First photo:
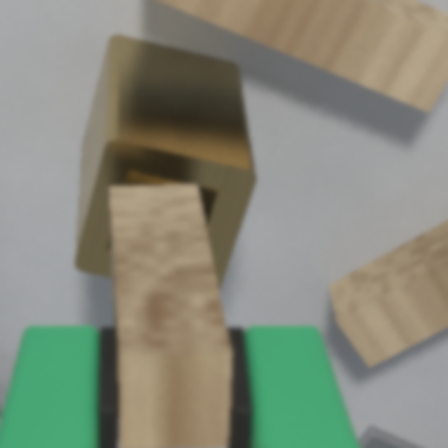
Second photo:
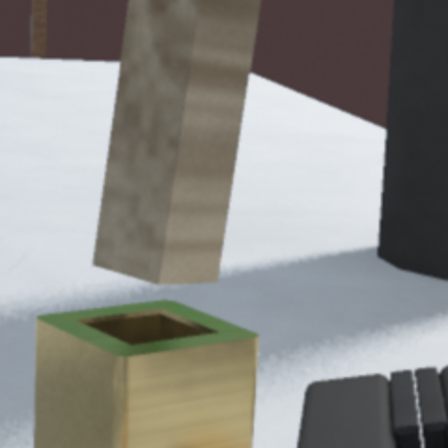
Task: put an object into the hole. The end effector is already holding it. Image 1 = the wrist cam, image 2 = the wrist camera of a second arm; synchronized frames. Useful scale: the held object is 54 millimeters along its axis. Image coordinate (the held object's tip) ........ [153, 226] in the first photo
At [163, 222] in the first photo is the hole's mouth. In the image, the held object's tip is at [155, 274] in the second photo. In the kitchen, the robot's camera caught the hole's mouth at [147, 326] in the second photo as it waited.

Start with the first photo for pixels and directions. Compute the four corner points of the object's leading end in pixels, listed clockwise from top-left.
[109, 186], [197, 185], [195, 264], [110, 266]
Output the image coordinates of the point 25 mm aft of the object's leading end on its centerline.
[162, 297]
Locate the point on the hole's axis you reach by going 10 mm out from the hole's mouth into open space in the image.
[165, 254]
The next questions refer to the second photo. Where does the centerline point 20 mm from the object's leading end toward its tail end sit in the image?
[175, 139]
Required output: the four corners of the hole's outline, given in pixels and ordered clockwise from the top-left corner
[80, 320], [160, 309], [214, 331], [132, 343]
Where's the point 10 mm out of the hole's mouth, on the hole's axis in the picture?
[149, 259]
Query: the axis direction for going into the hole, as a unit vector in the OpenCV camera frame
[-0.07, 0.97, 0.24]
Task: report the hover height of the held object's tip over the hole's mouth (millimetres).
7
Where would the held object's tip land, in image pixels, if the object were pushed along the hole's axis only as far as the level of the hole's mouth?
[153, 320]
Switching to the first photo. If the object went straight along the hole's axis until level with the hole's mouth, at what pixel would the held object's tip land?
[152, 204]
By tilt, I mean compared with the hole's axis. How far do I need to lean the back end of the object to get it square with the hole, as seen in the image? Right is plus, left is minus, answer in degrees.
-2°
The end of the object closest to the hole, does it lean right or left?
It leans left.
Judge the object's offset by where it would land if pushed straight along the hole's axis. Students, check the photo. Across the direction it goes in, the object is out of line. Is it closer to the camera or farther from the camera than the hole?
Closer
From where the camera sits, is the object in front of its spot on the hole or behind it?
in front
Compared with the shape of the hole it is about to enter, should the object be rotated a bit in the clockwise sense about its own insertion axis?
Yes
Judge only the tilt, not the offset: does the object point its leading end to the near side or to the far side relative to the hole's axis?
far side
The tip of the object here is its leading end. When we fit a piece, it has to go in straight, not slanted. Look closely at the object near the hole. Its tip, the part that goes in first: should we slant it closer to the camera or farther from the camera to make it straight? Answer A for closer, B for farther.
A
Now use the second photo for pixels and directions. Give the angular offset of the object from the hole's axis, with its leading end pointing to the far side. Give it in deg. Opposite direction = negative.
-4
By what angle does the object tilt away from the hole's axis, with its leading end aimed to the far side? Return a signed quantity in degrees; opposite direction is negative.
-4
